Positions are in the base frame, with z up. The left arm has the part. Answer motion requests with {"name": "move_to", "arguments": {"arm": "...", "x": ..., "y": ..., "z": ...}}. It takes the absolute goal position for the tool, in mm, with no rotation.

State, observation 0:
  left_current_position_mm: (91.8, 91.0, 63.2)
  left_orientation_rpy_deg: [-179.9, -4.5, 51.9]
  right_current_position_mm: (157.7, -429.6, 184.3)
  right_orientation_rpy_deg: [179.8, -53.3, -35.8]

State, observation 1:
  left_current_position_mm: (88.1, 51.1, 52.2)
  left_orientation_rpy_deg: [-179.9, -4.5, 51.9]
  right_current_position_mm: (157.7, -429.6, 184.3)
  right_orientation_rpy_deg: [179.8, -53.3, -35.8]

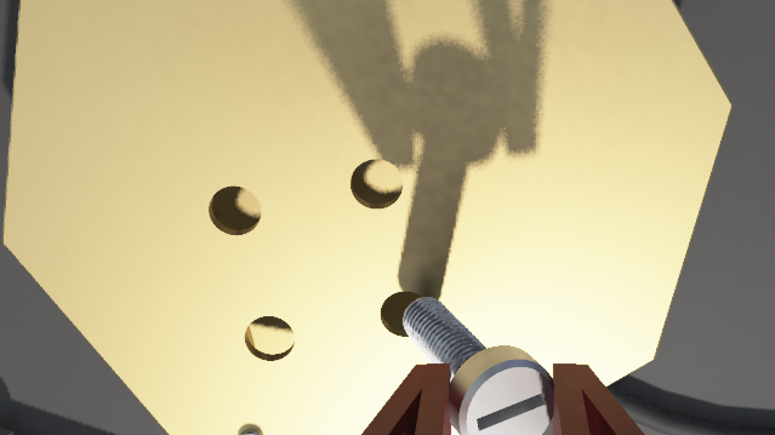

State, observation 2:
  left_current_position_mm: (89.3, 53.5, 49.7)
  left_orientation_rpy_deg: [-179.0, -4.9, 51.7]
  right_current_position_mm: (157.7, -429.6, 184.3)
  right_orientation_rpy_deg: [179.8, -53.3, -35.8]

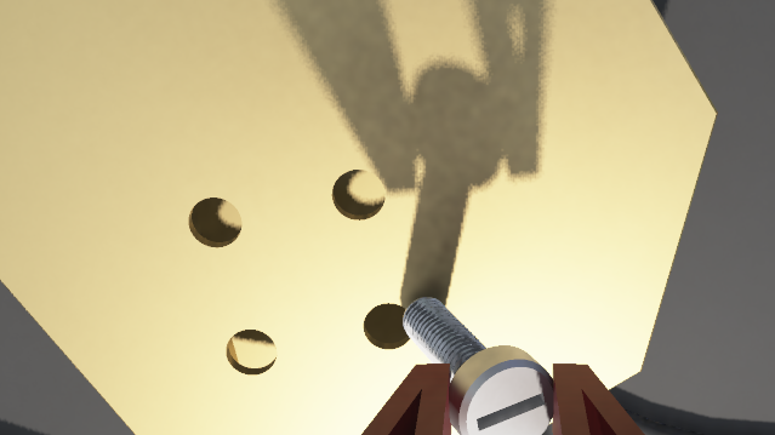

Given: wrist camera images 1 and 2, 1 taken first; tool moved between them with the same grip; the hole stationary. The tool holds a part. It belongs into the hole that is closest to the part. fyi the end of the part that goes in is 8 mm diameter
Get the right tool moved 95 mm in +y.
{"name": "move_to", "arguments": {"arm": "right", "x": 157.7, "y": -334.6, "z": 184.3}}
